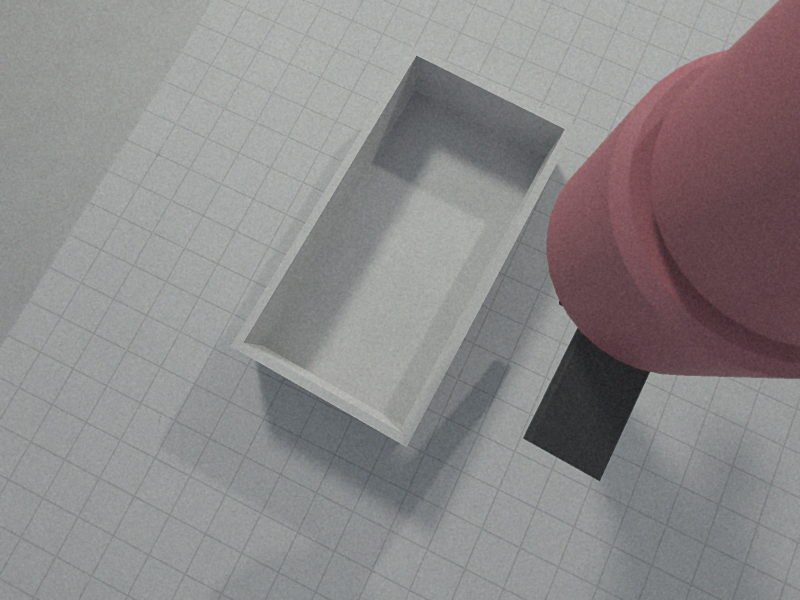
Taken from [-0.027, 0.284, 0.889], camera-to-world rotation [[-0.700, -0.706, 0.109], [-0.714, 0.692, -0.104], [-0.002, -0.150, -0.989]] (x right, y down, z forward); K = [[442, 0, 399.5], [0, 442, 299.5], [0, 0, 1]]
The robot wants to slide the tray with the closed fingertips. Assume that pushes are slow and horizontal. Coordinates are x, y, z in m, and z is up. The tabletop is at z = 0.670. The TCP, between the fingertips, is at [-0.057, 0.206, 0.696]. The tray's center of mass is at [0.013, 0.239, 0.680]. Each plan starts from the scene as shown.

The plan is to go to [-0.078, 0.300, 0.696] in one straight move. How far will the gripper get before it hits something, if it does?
All the way

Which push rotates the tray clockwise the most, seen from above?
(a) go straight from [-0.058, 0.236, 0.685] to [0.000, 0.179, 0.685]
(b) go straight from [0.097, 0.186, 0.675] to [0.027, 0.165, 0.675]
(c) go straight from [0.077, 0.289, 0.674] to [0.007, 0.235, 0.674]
(b)

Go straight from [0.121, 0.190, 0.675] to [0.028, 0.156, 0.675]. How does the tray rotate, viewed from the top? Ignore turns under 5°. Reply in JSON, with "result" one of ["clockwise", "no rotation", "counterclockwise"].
{"result": "clockwise"}

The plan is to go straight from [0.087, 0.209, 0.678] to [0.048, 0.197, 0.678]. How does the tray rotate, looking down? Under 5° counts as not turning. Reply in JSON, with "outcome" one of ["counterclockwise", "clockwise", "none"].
{"outcome": "clockwise"}

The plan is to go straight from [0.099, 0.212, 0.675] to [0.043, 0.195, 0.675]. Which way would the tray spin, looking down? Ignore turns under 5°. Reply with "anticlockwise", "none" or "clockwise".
clockwise
